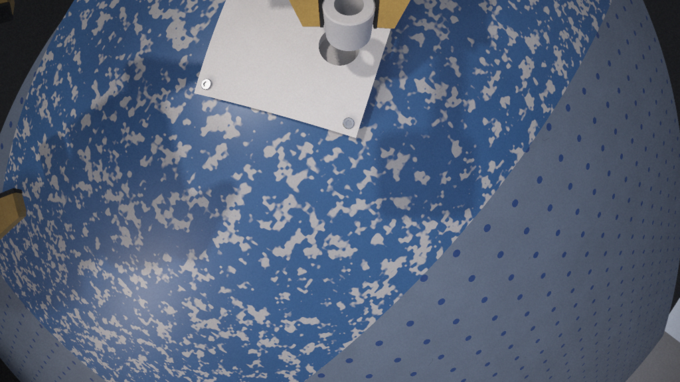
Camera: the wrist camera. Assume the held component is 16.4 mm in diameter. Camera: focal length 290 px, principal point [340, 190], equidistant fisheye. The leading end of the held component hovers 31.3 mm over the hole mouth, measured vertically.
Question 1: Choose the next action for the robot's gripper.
Swing the held component's rear end 10.1 degrees to the right and 11.9 degrees nearer to the camera, pivoting on its leading end. Shift the held component 1.5 mm to the left and 2.7 mm further from the camera. Then slide it straight in.

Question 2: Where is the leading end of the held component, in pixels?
[348, 32]

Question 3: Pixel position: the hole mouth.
[339, 46]

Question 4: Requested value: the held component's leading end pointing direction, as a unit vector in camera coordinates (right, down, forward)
[0.02, 0.02, 1.00]

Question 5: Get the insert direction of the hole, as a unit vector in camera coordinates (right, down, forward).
[-0.09, -0.23, 0.97]

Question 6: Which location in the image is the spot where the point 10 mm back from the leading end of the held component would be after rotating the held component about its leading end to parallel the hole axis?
[351, 23]

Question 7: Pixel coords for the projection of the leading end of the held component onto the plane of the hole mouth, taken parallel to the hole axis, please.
[340, 52]
